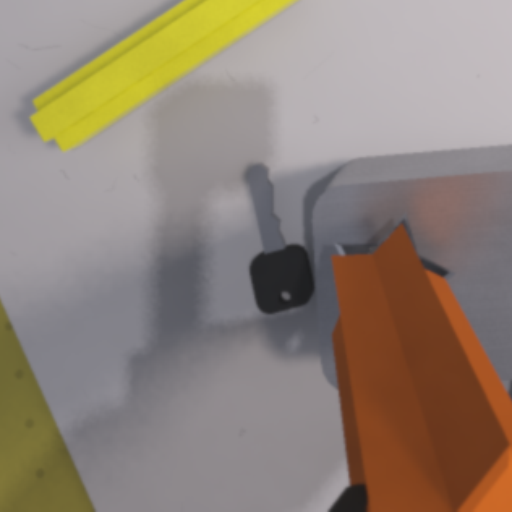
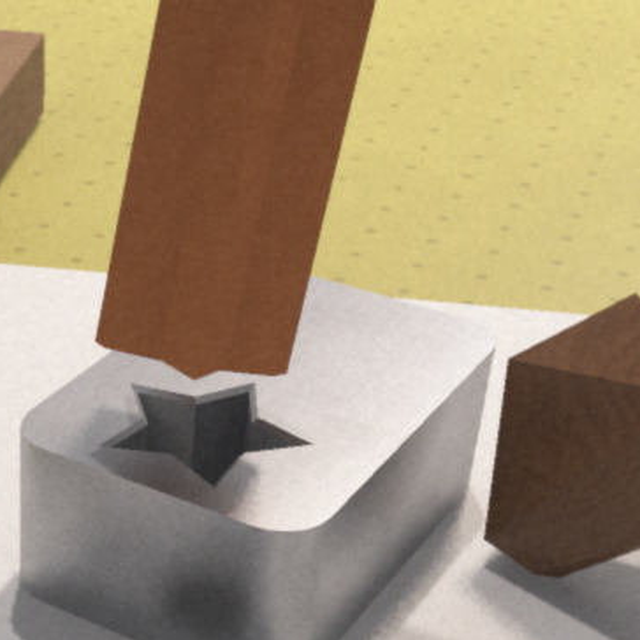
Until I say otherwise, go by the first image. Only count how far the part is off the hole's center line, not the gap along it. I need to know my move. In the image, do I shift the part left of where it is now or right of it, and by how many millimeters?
Right of it, 1.4 mm

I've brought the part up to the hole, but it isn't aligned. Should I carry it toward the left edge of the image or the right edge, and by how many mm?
The right edge, 1.4 mm

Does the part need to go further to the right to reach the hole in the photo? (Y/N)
Y

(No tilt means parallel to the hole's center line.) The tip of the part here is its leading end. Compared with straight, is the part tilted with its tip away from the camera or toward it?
It's tilted with its tip away from the camera.

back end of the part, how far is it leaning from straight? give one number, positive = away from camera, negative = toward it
-4.8°

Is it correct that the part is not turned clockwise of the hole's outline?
No

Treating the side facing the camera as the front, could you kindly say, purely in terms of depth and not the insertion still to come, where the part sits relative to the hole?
In front of it

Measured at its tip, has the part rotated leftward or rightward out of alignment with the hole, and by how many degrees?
Leftward, 14.5°
